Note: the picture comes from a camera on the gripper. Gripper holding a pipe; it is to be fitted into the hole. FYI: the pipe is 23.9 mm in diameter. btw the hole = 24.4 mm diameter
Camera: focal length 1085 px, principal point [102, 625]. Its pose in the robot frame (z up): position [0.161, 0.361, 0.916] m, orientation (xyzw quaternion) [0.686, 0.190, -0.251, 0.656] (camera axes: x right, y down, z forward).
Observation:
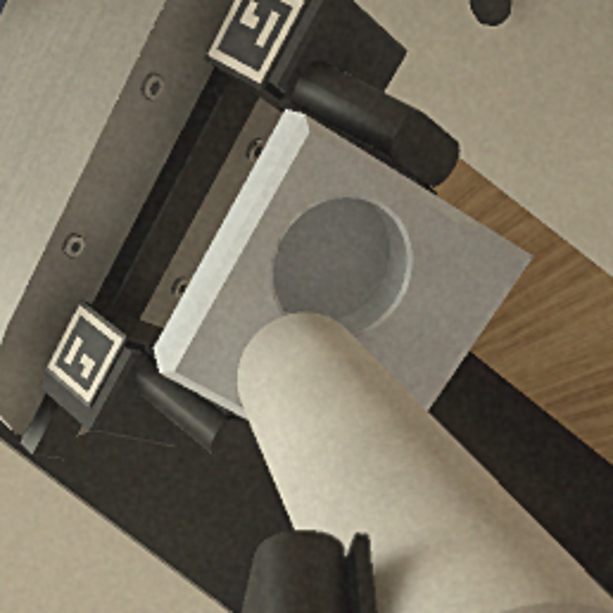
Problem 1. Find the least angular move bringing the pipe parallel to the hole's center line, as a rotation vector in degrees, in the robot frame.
[0, 1, -2]

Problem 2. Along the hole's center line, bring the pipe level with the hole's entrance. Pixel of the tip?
[299, 375]

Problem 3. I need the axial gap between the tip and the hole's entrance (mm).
0.6 mm

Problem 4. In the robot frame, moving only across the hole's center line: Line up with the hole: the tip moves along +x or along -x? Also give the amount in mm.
-x, 4.6 mm

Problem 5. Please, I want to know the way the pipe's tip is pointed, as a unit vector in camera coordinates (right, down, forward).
[0.00, -0.44, 0.90]

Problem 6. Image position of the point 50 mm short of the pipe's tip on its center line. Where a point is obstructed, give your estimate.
[353, 457]

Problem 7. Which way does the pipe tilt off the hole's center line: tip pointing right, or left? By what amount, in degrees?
Right, 1°

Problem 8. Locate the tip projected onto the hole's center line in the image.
[341, 270]

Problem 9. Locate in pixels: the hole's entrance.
[340, 269]

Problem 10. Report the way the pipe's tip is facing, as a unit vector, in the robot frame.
[-0.34, -0.86, -0.37]

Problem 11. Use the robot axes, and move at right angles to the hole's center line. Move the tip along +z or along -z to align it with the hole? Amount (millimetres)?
-z, 17.3 mm

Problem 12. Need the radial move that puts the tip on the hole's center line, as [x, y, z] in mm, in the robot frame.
[-4.6, 9.7, -17.3]

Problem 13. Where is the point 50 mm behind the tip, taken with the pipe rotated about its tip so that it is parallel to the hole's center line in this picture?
[360, 465]

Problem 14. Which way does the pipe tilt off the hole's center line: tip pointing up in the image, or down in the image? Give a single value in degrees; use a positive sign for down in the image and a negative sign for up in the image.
1

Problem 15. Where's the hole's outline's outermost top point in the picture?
[348, 198]

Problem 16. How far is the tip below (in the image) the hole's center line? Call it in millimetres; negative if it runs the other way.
19.5

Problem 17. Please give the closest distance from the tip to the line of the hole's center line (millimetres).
20.3 mm
